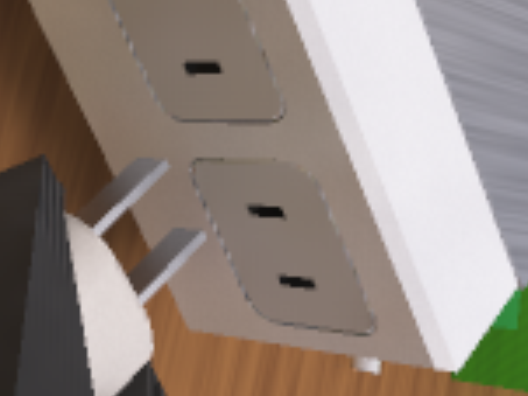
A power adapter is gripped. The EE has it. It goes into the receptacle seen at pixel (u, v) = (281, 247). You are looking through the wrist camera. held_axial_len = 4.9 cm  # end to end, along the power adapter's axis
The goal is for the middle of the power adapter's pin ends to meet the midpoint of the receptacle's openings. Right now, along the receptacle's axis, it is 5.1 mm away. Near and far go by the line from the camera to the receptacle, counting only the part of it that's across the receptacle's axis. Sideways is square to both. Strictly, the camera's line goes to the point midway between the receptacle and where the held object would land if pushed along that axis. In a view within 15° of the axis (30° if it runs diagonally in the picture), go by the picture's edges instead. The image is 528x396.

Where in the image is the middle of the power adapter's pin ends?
(173, 196)

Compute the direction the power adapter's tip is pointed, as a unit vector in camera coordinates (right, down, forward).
[0.59, -0.55, 0.58]

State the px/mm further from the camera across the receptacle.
4.0

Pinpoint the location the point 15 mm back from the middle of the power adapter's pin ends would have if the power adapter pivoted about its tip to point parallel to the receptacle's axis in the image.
(107, 260)

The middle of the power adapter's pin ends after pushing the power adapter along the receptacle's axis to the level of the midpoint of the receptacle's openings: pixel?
(194, 176)

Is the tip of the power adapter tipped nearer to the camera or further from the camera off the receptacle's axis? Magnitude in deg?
Nearer, 3°

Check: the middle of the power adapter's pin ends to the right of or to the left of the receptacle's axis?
Left

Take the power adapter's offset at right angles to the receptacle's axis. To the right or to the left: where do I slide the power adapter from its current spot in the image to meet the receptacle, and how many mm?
To the right, 16 mm

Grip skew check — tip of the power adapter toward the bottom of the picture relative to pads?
No
